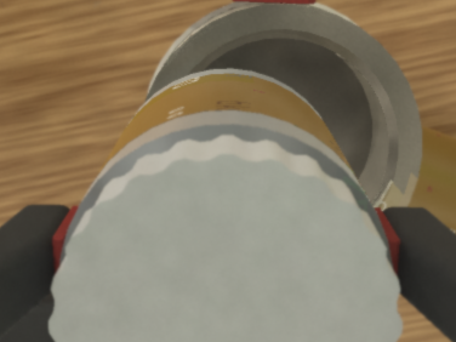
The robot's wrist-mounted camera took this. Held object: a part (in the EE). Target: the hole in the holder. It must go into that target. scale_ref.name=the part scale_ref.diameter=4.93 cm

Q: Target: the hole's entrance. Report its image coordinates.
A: (280, 150)
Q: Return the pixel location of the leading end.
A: (227, 180)
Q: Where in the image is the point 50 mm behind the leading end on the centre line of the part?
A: (226, 254)
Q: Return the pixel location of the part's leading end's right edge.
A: (330, 180)
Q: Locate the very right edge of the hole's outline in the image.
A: (390, 150)
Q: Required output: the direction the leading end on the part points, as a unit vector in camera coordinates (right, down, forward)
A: [-0.02, -0.29, 0.96]
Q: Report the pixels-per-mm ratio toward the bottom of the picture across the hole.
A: 4.3
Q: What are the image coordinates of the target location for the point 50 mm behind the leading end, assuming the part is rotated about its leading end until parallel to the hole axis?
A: (227, 244)
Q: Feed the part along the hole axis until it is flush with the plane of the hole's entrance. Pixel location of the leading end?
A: (227, 169)
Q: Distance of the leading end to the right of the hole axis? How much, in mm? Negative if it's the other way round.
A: -12
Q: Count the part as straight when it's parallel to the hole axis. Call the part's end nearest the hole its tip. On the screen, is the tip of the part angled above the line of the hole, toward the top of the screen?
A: Yes
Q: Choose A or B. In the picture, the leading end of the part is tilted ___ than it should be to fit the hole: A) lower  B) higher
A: B
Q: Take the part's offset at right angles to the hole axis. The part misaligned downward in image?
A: Yes
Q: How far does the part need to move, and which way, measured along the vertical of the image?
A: 4 mm toward the top
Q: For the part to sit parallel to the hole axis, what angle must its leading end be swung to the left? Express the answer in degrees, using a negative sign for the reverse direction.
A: 0
